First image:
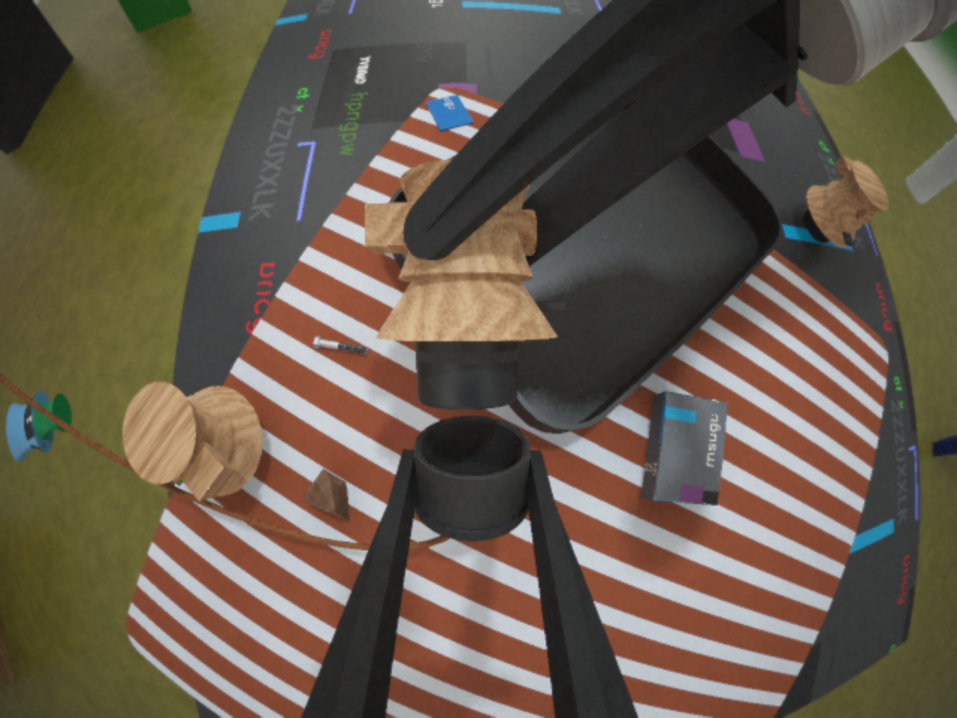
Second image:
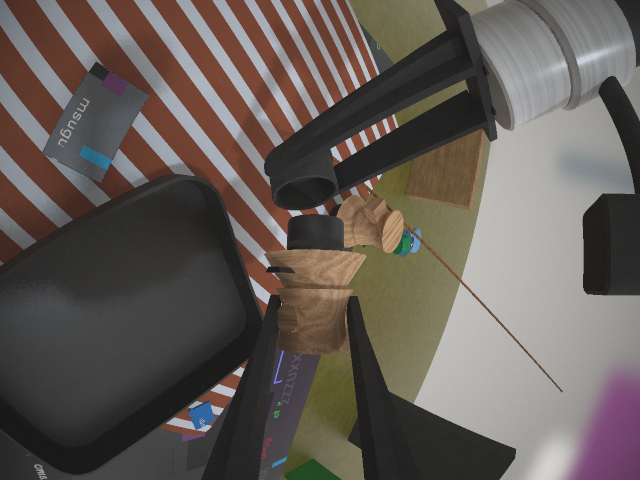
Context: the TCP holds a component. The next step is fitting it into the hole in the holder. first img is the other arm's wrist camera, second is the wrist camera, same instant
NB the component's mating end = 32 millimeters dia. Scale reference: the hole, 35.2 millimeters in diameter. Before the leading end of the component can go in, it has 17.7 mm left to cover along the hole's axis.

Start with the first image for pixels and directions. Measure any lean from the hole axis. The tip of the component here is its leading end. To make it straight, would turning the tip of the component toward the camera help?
No
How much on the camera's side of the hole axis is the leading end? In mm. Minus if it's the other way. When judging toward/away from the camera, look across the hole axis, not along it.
1.9
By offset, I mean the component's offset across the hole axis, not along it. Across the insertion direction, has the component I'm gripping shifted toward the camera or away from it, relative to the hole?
It has shifted toward the camera.
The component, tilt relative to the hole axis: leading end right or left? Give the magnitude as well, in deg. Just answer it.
right, 1°
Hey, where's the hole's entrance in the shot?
(472, 443)
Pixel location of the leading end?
(466, 399)
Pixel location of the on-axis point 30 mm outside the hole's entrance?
(473, 361)
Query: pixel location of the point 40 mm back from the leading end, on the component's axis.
(465, 273)
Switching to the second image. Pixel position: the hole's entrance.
(305, 195)
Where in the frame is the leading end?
(315, 221)
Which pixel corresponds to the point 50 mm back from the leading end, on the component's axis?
(314, 309)
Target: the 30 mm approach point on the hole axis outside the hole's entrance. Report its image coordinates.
(315, 241)
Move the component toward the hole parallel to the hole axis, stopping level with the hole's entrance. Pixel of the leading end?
(310, 194)
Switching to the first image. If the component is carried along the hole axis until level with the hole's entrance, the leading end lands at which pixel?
(466, 446)
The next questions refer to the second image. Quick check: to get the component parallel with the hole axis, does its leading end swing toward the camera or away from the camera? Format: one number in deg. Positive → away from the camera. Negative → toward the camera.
10
